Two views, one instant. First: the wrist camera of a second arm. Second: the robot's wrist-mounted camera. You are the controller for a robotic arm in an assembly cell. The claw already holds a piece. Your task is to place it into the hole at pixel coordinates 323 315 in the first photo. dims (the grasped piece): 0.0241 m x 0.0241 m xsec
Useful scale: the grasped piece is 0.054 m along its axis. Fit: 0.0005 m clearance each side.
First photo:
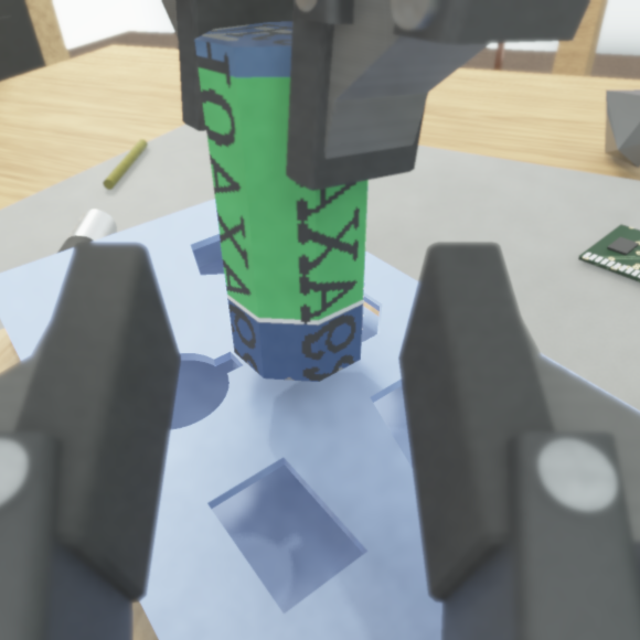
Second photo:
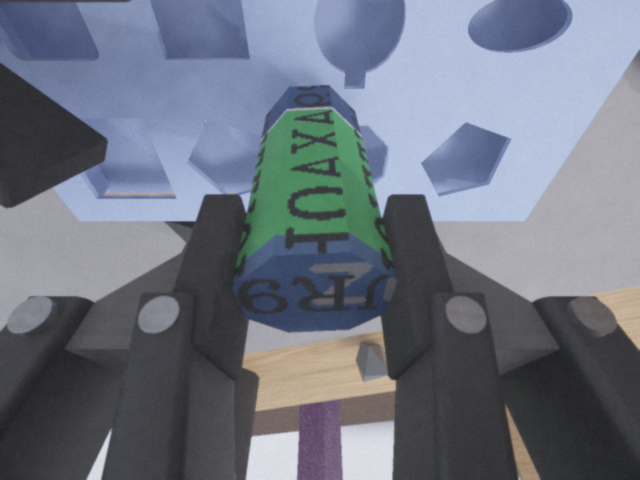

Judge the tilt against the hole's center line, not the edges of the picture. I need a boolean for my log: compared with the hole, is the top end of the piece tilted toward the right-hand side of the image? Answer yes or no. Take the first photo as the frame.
yes
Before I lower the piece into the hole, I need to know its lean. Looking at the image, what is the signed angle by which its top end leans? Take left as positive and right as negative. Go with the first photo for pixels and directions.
-2°
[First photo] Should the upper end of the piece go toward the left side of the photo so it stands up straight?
Yes
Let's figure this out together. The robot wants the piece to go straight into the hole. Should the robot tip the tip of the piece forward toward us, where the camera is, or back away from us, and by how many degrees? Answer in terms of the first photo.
Back away from us, 3 degrees.
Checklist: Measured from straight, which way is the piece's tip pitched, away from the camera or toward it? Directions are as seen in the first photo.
The tip is pitched 3° toward the camera.
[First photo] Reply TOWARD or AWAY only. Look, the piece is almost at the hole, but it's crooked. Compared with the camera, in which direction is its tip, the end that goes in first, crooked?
TOWARD
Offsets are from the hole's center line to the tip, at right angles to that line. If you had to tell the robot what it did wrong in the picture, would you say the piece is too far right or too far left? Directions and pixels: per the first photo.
I'd say it's too far left.
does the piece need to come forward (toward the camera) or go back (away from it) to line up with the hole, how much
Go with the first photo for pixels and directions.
back, 18.2 mm
